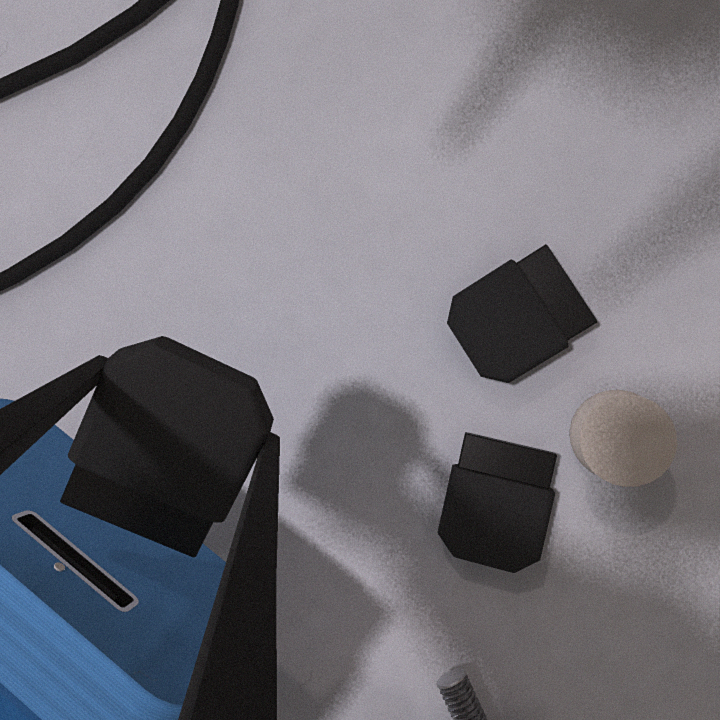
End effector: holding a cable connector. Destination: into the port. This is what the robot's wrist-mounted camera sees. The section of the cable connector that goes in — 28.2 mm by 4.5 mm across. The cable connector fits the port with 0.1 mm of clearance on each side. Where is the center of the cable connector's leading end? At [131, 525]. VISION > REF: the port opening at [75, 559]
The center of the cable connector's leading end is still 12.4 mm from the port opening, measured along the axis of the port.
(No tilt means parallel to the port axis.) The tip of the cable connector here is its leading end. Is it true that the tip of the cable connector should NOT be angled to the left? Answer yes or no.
no
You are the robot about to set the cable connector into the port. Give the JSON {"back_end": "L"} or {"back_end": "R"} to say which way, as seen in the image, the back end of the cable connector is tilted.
{"back_end": "L"}
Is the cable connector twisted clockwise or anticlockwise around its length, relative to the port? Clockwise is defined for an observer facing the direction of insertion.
Anticlockwise
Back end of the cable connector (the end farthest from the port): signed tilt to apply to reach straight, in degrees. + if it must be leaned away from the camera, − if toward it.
8°
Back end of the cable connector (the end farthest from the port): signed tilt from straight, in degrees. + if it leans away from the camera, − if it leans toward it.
-8°
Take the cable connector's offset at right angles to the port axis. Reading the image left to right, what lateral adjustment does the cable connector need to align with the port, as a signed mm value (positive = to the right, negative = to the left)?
-5 mm
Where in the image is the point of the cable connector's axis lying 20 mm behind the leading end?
[169, 442]
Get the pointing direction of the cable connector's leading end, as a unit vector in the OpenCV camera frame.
[-0.46, 0.85, 0.26]
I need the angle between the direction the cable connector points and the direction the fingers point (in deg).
90
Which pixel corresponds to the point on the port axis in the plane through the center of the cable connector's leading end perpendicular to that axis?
[108, 510]
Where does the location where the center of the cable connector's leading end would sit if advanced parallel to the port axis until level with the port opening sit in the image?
[98, 574]
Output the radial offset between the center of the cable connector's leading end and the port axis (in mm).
5
